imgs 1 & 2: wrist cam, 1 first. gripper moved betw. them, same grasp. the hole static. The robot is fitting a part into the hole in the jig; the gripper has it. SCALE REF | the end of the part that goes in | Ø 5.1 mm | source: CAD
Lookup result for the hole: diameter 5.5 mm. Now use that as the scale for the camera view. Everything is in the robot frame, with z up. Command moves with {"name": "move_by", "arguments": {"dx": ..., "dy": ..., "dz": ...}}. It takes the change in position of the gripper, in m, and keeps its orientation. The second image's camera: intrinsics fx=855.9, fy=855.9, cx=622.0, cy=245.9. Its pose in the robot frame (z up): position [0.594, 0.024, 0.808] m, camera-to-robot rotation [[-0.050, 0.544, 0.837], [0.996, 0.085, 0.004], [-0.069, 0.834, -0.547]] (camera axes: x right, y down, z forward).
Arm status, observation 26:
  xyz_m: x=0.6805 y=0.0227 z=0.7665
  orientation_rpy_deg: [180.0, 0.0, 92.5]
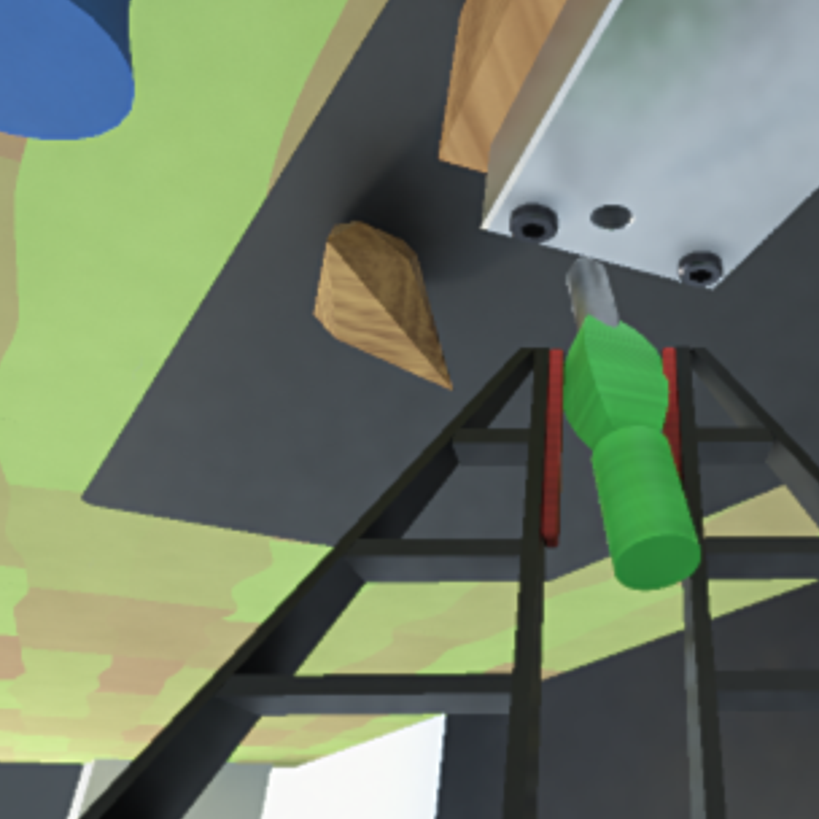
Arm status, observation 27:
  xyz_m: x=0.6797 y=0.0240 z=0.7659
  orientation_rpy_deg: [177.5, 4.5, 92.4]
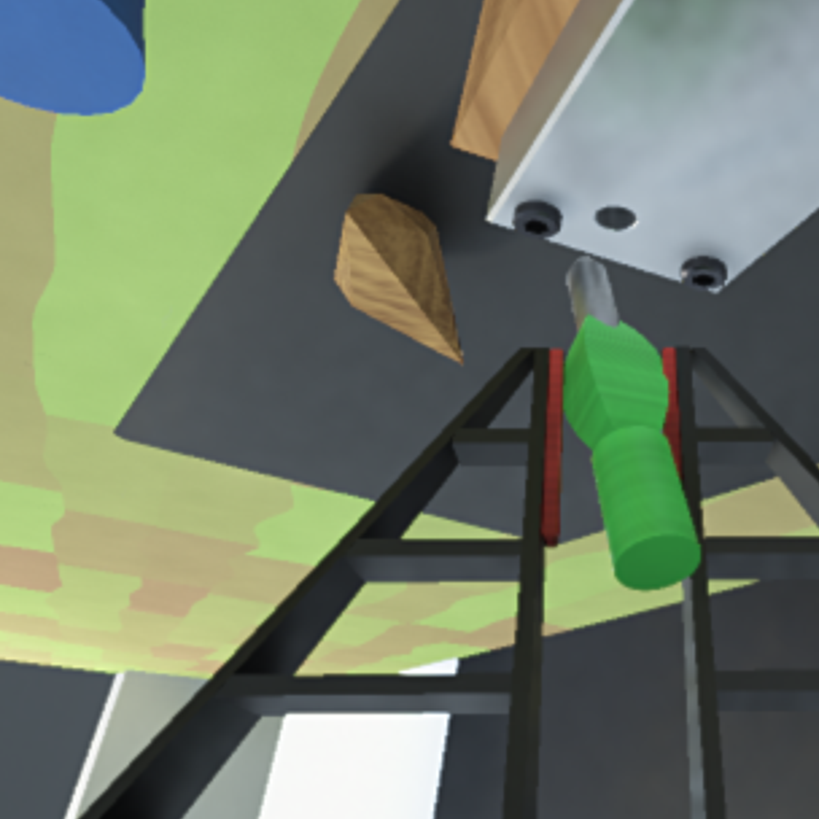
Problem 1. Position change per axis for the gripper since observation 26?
x=-0.0008 y=0.0013 z=-0.0006
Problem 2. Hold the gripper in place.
{"name": "move_by", "arguments": {"dx": 0.0000, "dy": 0.0000, "dz": 0.0000}}
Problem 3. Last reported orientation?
[177.5, 4.5, 92.4]
